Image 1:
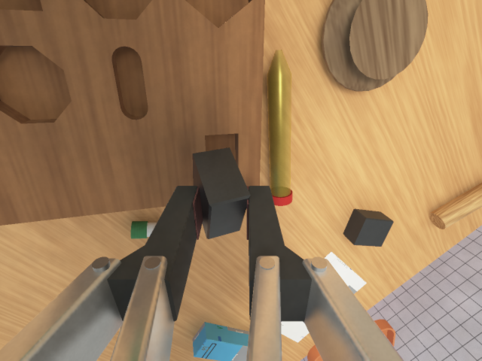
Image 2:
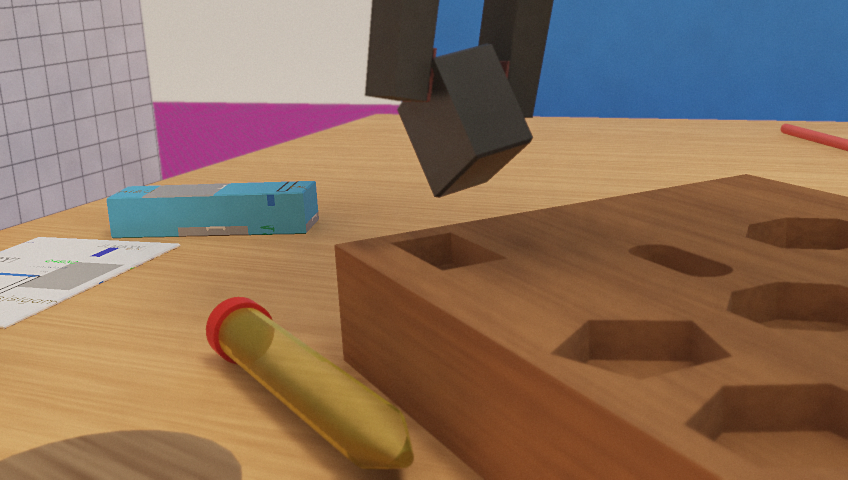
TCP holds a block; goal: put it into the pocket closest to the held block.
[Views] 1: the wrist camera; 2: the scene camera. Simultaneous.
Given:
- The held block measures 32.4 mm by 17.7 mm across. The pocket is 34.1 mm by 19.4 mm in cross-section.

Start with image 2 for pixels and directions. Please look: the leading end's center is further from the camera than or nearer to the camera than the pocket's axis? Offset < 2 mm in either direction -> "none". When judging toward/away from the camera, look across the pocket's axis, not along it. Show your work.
Image 2: leading end at (483, 171), pocket at (446, 250)
Image 1: leading end at (209, 170), pocket at (222, 162)
Let g be the gap along the axis, d the offset away from image 2's camera, and s the offset to the right in image 2
s ≈ 11.0 mm
In image 2 it looks 20.9 mm out along the axis: 0.96 g + 0.27 d - 0.01 s = 20.9
In image 1 it looks -7.9 mm across the axis (right is positive): -0.75 d - 0.66 s = -7.9
Solving: g = 21.6 mm, d = 0.9 mm
Answer: none
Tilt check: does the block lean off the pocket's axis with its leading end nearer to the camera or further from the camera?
Nearer
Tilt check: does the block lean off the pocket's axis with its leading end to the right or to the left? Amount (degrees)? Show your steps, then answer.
Leading end at (483, 171)
20 mm back along its center line: (454, 105)
If it were straight, that would be at (479, 97)
The difference has a component of 25.5 px to the left
At about 3.7 px/mm, that's 25.5 / 3.7 = 6.9 mm
Its back end leans asin(6.9 / 20) = 20° that way, so its leading end points to the right
Answer: Right, 20°
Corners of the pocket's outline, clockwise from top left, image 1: (204, 135), (238, 133), (238, 186), (207, 189)
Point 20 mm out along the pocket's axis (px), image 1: (228, 175)
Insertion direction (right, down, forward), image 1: [-0.25, -0.39, 0.89]
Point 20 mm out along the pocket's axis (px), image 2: (442, 179)
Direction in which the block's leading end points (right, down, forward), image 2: [0.38, 0.91, -0.16]
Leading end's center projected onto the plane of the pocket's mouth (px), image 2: (486, 247)
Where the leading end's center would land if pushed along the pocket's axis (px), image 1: (205, 157)
